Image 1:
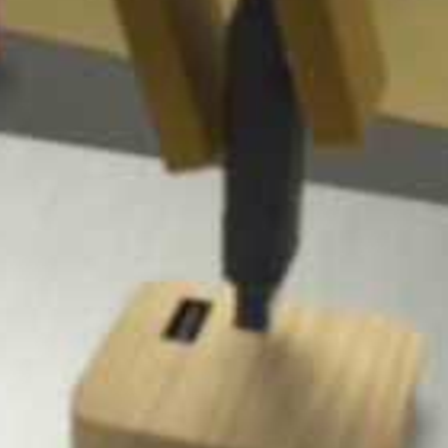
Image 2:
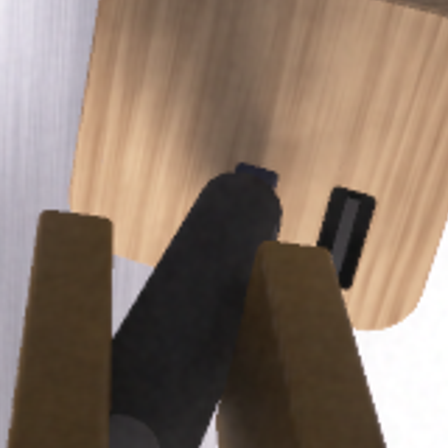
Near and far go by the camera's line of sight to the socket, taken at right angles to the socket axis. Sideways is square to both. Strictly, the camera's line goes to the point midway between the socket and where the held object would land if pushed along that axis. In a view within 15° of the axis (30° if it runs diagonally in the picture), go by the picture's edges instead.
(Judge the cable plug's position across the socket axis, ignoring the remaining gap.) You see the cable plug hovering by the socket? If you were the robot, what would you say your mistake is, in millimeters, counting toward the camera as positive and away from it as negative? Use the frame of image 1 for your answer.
+4.2 mm

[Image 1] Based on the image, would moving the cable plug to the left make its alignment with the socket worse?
No

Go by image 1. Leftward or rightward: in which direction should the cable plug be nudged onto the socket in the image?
Leftward

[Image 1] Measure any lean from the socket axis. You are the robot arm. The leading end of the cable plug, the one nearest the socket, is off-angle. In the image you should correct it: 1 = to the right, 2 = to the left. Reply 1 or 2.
2
